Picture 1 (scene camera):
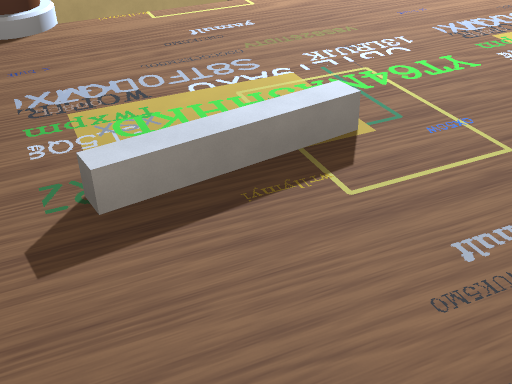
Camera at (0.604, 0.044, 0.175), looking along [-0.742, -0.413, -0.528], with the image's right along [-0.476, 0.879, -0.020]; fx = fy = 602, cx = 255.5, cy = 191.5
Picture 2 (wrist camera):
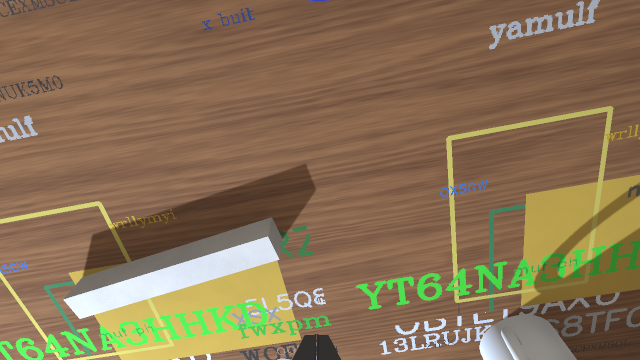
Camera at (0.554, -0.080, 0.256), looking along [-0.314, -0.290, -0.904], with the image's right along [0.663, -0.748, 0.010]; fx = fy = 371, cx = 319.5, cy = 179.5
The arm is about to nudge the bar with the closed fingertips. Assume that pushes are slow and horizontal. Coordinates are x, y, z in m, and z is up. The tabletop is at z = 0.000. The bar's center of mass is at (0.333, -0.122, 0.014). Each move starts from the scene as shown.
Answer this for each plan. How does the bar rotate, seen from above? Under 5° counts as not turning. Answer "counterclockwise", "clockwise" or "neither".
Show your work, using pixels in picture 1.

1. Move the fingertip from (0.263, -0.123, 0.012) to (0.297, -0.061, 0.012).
Center of mass: (232, 139)
Path: (283, 99) to (352, 138)
Looking along the push, its line passes 0.061 m left of the center of mass.
Pushing on the left turns it clockwise.
Answer: clockwise

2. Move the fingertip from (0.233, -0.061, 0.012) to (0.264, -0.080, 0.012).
Center of mass: (232, 139)
Path: (386, 99) to (343, 111)
The line of the push goes through the center of mass.
That leaves almost no lever to turn it.
Answer: neither

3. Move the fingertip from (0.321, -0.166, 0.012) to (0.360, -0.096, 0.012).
Center of mass: (232, 139)
Path: (182, 120) to (249, 172)
Looking along the push, its line passes 0.011 m right of the center of mass.
Pushing on the right turns it counterclockwise.
Answer: counterclockwise

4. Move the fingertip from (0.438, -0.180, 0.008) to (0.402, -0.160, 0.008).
Center of mass: (232, 139)
Path: (29, 211) to (107, 187)
The line of the push goes through the center of mass.
That leaves almost no lever to turn it.
Answer: neither
